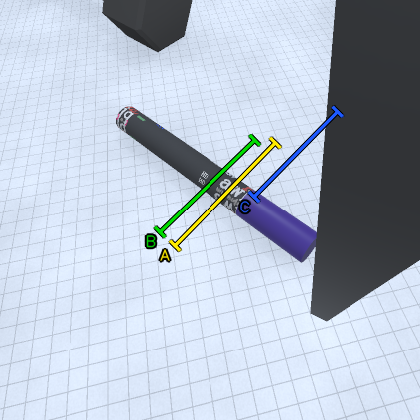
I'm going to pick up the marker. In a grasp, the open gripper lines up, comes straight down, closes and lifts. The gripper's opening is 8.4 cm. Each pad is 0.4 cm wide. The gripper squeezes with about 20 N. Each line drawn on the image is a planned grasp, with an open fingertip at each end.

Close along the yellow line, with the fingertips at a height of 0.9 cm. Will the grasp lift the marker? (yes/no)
yes
